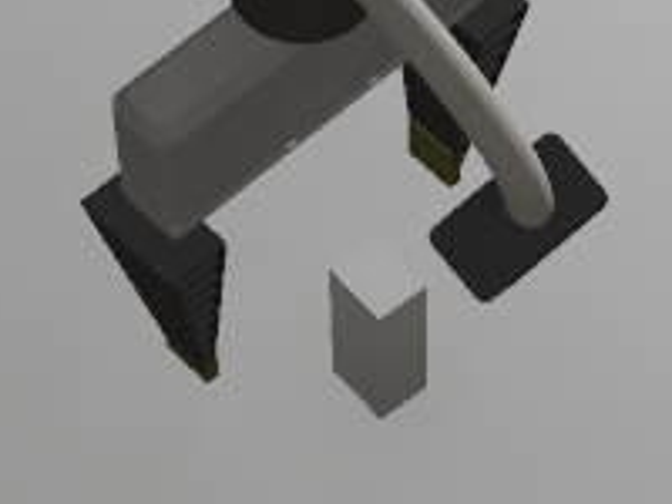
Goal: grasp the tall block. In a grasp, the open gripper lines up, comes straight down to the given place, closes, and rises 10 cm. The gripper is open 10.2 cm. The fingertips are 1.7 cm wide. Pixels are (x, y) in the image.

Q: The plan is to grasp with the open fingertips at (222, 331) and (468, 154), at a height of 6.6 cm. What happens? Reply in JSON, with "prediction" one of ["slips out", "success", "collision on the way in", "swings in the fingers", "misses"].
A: {"prediction": "misses"}
